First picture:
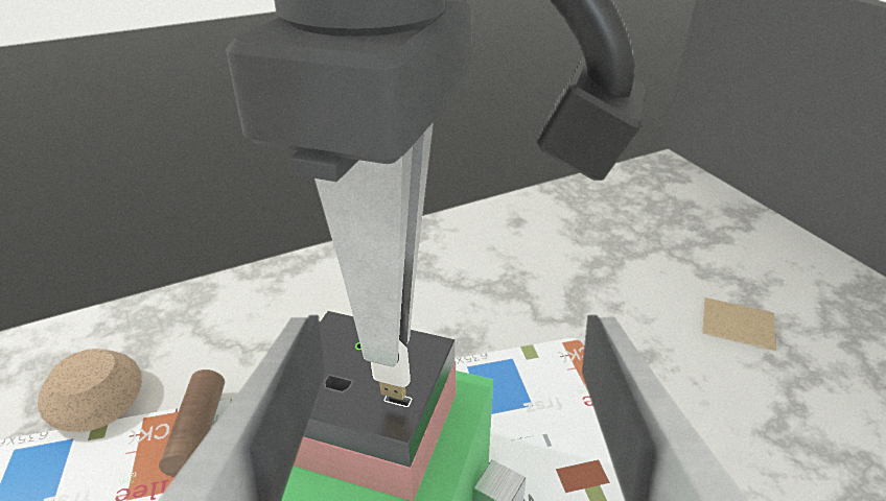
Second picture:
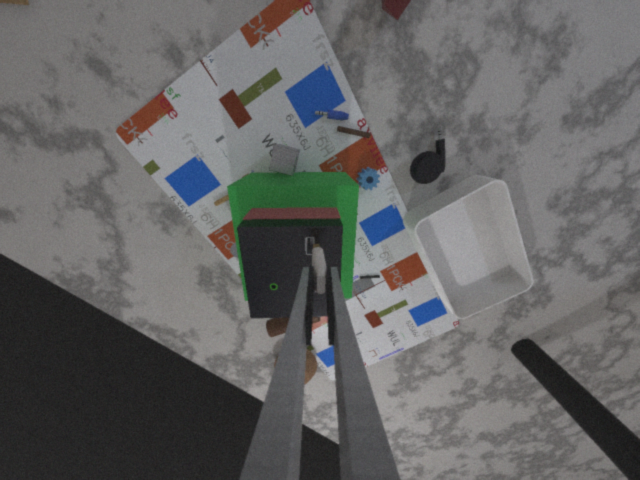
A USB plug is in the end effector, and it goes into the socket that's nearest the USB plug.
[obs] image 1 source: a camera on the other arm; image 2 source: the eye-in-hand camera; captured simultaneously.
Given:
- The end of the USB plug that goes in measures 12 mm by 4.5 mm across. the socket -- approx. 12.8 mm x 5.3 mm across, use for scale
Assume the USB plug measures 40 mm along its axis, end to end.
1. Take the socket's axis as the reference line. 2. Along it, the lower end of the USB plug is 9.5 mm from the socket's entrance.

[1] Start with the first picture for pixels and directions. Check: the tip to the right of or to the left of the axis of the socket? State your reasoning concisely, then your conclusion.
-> Tip at [393, 394], socket at [398, 399]
Gap along the axis ≈ 9.5 mm
Pushed straight in, it lands at [394, 406]
Its miss has a component of 3.9 px left
Scale that way ≈ 1.95 px/mm
Offset = 3.9 / 1.95 = 2.0 mm
Answer: Left
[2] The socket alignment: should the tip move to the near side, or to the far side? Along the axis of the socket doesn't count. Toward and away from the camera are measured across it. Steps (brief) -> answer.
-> The first picture: tip at [393, 394], socket at [398, 399]
The second picture: tip at [316, 251], socket at [310, 246]
Let g be the gap along the axis, d the offset away from the first picture's camera, and s the offset to the right in the first picture
s ≈ -2.0 mm
In the first picture it looks 3.0 mm out along the axis: 0.63 g + 0.77 d = 3.0
In the second picture it looks 4.4 mm across the axis (right is positive): -0.89 d - 0.46 s = 4.4
Solving: g = 9.5 mm, d = -3.9 mm
Answer: Far side
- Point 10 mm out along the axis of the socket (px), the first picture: [396, 386]
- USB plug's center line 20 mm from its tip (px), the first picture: [390, 368]
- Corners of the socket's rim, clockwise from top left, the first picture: [388, 392], [411, 398], [407, 406], [384, 400]
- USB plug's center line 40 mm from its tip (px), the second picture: [321, 284]
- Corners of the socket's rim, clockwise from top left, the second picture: [306, 238], [313, 238], [313, 253], [306, 253]
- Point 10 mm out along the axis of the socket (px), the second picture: [310, 252]
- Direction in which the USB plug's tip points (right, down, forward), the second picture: [-0.08, -0.39, 0.92]
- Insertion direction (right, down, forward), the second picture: [-0.04, -0.40, 0.92]
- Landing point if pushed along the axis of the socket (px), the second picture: [315, 246]
